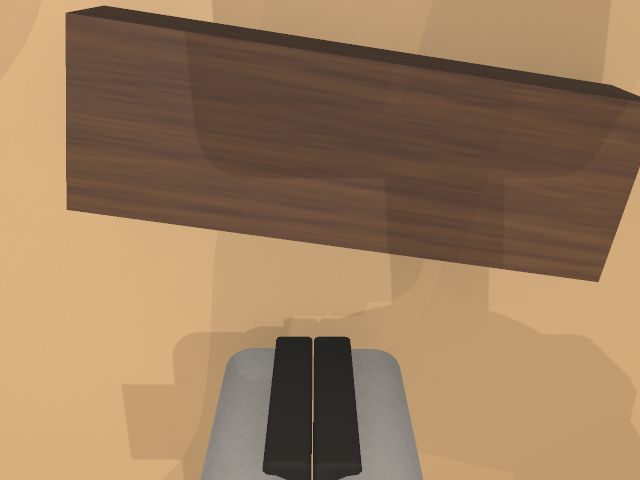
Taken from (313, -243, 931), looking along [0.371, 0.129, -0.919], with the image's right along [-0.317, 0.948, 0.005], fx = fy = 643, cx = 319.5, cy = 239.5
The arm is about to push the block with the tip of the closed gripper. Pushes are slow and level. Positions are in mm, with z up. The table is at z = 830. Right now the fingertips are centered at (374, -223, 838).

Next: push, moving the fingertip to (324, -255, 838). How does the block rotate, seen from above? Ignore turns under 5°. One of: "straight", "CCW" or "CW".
CW

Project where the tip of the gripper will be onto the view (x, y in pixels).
(204, 18)

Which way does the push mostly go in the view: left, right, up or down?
up

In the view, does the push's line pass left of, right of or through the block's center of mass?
Left of it
